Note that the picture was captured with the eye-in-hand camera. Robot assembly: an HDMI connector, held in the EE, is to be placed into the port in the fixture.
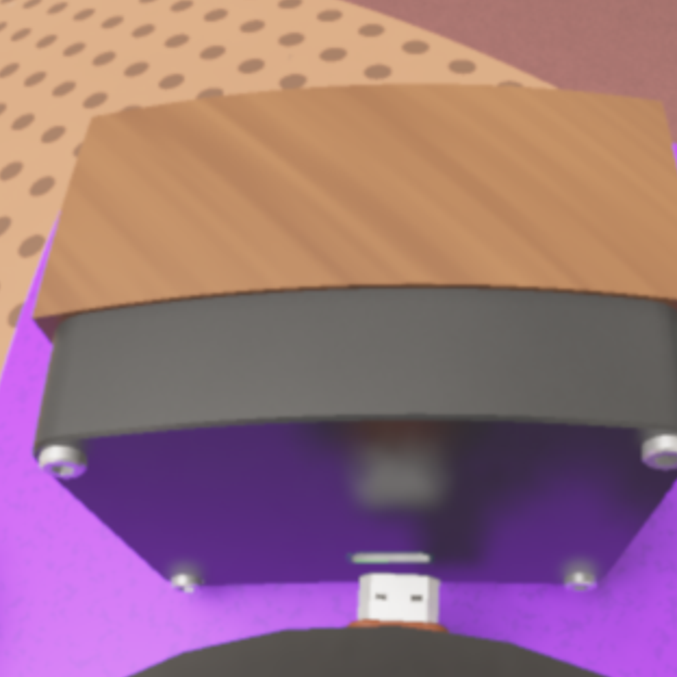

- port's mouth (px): (389, 556)
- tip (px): (399, 578)
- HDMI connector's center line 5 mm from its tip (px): (398, 605)
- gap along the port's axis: 7.2 mm
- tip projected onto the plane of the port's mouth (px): (400, 540)
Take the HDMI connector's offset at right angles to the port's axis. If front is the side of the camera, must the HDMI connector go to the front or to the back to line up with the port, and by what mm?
To the back, 9.6 mm.
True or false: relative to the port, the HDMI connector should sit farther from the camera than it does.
True
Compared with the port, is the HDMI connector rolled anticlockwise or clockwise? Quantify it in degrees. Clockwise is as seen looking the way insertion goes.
clockwise, 3°
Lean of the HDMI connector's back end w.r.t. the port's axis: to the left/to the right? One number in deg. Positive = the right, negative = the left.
-2
